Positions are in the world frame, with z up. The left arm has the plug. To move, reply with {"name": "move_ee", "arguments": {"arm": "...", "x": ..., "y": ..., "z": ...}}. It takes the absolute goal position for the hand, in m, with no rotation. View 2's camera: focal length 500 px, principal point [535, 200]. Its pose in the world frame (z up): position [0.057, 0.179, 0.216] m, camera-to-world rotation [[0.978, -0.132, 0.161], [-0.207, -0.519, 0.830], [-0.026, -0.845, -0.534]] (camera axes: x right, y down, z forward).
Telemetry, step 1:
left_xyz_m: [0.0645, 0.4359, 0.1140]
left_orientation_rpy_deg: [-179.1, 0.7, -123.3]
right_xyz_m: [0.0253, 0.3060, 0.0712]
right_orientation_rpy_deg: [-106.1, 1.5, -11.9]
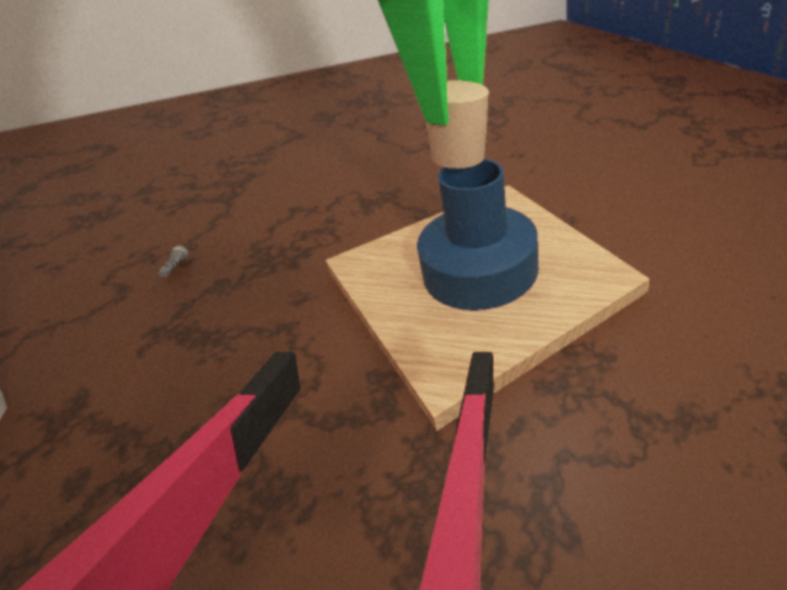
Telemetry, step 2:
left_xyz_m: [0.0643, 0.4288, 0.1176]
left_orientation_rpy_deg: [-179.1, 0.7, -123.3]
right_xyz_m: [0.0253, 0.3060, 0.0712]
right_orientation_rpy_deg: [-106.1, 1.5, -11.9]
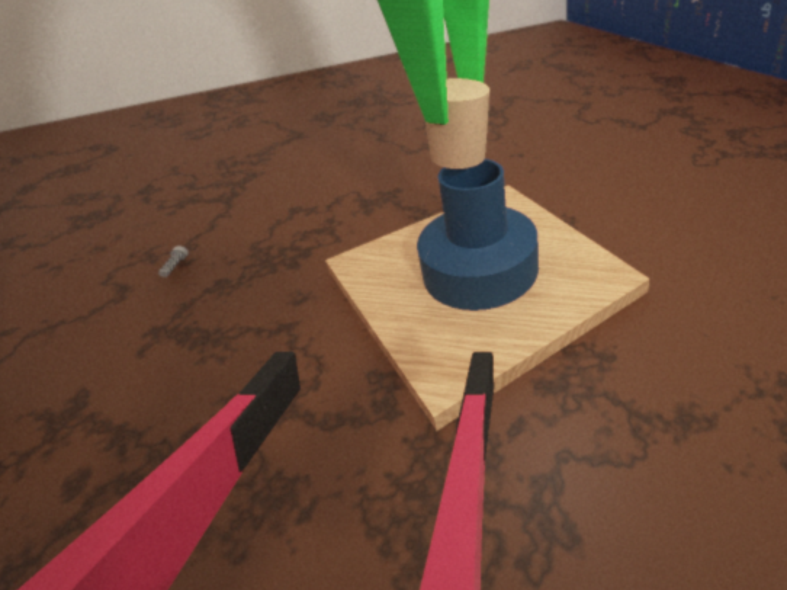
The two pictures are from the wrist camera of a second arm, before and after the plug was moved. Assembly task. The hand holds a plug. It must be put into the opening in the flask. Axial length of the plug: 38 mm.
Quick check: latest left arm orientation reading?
[-179.1, 0.7, -123.3]
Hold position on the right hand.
{"name": "move_ee", "arguments": {"arm": "right", "x": 0.0253, "y": 0.3060, "z": 0.0712}}
